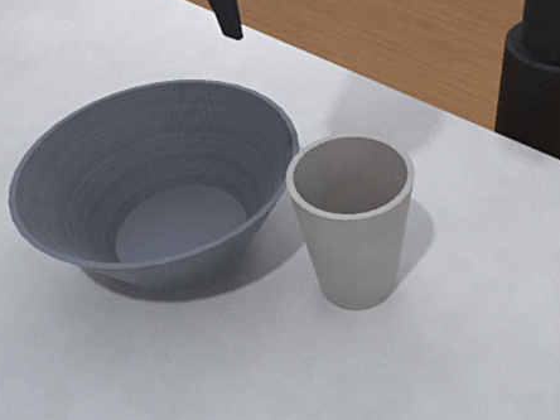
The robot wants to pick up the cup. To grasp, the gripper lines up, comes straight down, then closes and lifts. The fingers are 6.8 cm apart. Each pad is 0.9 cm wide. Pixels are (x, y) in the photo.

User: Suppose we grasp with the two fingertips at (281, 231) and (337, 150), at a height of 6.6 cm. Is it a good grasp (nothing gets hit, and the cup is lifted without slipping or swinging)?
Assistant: No
